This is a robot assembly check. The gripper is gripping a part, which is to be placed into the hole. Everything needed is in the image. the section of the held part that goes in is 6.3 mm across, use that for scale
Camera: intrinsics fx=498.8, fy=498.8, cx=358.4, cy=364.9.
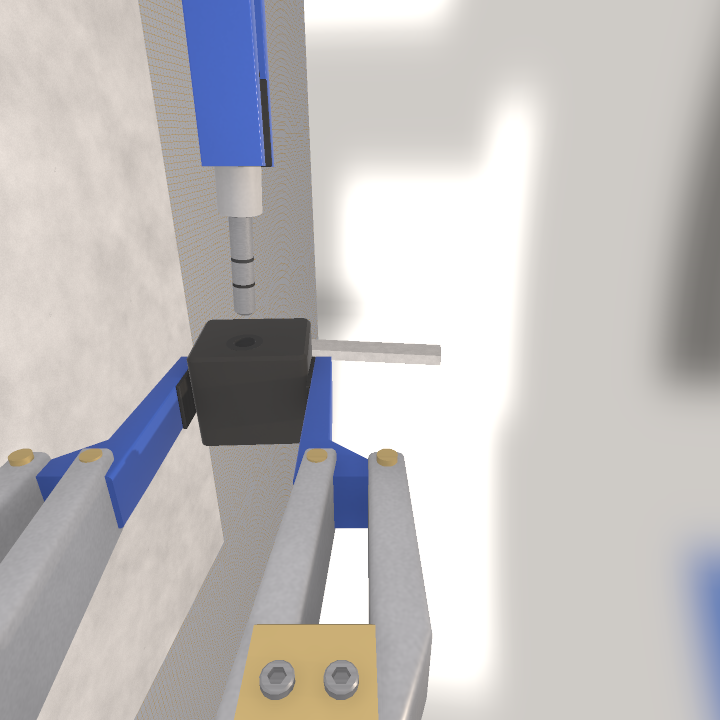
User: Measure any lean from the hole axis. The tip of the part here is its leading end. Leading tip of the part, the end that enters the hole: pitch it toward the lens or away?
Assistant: Toward the lens
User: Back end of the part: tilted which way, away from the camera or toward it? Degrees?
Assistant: Toward the camera, 2°
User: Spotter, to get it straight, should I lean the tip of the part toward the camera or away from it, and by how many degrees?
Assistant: Toward the camera, 2°
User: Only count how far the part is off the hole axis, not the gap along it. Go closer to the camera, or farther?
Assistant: Closer.
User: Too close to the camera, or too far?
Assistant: Too far.
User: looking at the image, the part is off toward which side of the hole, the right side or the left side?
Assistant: the right side
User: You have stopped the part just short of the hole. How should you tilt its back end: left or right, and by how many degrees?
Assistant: Left, 3°
